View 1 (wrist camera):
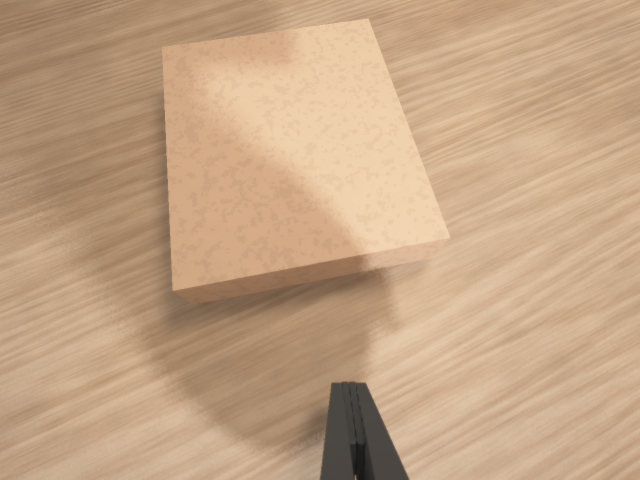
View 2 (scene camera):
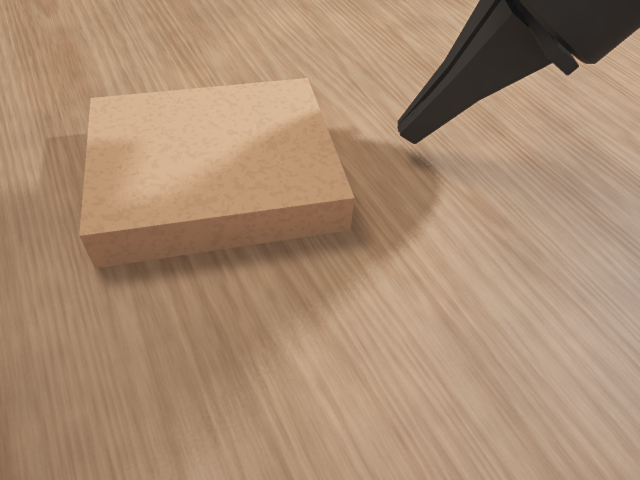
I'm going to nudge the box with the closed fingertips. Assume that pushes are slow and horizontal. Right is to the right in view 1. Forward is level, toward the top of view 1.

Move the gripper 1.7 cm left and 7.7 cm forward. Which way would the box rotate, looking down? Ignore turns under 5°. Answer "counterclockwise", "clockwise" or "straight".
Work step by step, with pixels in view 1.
The push goes from [348, 396] to [302, 200].
In view 1, it goes mostly up.
The center of mass is at [290, 147].
The push's line passes through the center of mass.
Pushing up, through the center of mass, slides it with almost no turn.
Answer: straight
